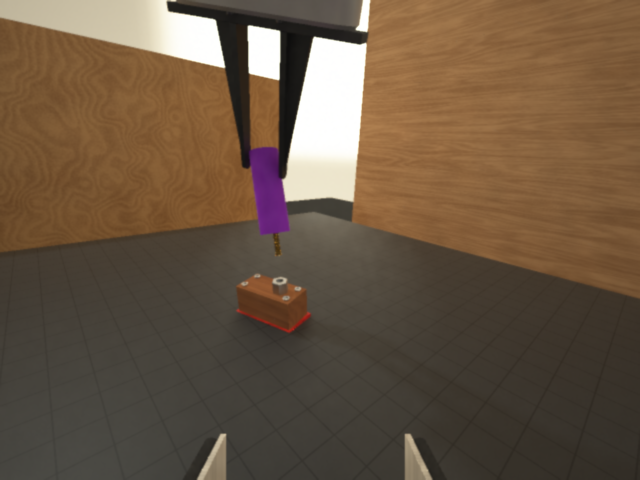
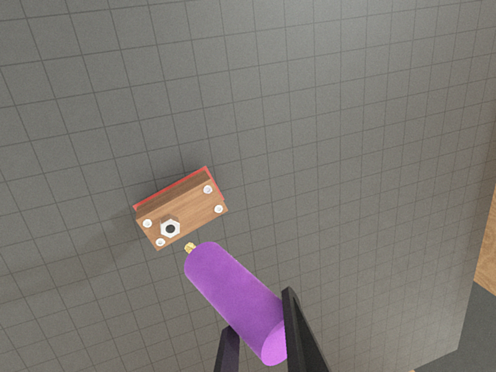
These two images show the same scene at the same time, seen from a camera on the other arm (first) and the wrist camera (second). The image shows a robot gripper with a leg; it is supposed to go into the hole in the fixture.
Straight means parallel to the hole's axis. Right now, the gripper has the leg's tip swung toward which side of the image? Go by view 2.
Left
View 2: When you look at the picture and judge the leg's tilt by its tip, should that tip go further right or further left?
The tip should go further right.
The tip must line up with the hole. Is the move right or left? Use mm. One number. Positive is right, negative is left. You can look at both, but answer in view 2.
-9
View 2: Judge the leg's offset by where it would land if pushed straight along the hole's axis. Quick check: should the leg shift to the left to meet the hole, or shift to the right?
It should shift to the left.
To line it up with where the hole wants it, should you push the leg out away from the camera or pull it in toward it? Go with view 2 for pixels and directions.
Pull in
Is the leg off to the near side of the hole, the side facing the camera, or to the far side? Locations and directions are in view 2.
far
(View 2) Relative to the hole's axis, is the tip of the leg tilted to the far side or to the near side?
near side
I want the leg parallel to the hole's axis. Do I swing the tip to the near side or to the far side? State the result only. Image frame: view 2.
far side
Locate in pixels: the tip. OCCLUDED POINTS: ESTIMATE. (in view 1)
[278, 255]
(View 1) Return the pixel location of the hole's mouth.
[279, 280]
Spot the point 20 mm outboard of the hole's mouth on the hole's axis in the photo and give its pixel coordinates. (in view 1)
[278, 259]
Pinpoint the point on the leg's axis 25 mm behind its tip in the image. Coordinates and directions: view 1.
[274, 226]
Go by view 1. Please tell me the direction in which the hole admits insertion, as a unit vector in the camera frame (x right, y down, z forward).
[0.01, 0.92, 0.38]
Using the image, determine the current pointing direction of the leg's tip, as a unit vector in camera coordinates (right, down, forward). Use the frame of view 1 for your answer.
[0.13, 0.99, 0.07]
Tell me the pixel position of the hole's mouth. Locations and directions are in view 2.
[170, 228]
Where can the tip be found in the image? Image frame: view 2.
[189, 246]
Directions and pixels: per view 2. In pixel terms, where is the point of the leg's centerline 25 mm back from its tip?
[208, 266]
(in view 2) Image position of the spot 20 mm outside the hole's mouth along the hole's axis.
[172, 242]
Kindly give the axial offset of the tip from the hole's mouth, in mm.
19
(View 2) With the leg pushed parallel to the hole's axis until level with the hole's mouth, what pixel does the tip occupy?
[185, 233]
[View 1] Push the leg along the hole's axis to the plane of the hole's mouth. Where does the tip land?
[279, 274]
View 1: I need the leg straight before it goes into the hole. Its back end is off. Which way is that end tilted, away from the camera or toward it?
Away from the camera.
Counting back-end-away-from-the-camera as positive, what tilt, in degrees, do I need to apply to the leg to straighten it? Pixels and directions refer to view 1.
-19 degrees
